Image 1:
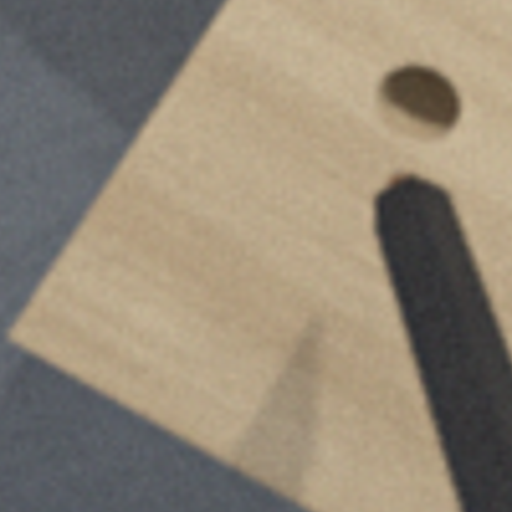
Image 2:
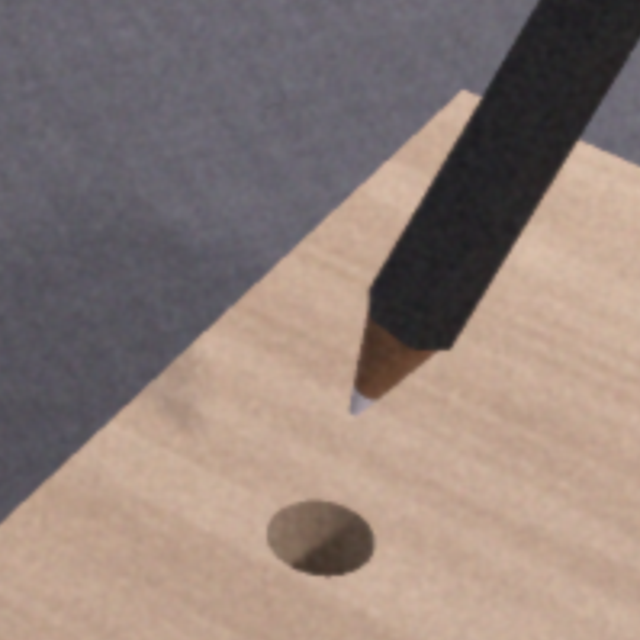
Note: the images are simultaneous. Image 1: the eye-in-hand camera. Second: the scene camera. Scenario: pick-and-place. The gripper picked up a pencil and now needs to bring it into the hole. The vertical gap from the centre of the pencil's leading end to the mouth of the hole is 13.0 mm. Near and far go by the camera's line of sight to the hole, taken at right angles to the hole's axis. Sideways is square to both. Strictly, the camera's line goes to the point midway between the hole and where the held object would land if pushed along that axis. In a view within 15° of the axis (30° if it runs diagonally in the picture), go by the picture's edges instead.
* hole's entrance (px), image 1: (418, 103)
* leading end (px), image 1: (398, 172)
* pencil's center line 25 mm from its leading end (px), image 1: (437, 288)
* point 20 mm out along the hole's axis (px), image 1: (367, 204)
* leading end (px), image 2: (353, 412)
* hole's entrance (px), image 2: (320, 538)
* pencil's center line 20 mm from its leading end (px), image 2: (479, 202)
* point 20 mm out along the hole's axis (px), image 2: (349, 334)
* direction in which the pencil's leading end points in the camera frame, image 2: [-0.40, 0.79, 0.46]
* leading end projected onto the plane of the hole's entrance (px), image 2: (334, 543)
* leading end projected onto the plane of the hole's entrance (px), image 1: (429, 108)
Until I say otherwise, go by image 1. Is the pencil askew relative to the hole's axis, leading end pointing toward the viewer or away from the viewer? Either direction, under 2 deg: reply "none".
away
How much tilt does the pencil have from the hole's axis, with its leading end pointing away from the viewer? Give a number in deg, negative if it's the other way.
14
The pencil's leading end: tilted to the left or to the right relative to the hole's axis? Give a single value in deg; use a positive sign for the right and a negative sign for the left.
-16
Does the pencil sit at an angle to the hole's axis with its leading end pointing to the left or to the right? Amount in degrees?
16 deg left
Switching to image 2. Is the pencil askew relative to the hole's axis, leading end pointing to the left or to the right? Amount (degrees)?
19 deg left
